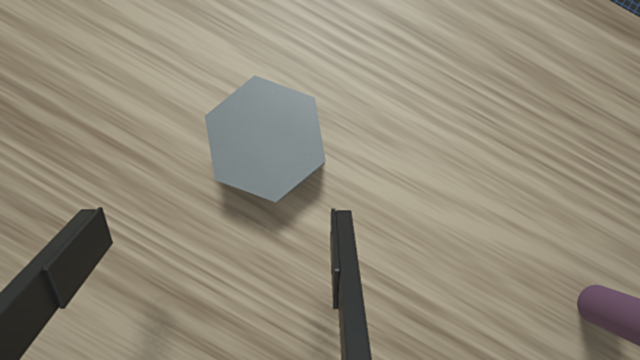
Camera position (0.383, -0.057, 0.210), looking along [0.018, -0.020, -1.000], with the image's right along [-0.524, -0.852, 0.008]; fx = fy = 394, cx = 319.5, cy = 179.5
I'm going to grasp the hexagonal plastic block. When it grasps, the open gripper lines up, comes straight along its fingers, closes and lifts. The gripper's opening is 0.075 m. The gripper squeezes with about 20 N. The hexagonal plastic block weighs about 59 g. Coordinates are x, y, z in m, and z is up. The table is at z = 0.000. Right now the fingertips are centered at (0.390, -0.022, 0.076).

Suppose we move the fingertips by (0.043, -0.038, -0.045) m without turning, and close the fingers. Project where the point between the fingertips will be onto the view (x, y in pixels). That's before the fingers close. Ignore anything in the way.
(266, 93)

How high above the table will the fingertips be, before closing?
0.031 m

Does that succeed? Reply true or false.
false

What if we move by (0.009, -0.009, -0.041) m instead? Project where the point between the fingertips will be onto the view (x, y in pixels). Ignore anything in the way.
(249, 188)

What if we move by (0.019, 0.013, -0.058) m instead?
(205, 195)

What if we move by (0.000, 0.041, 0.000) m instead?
(116, 288)

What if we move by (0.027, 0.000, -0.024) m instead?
(199, 163)

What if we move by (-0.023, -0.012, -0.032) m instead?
(292, 251)

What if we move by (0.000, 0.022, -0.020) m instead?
(184, 250)
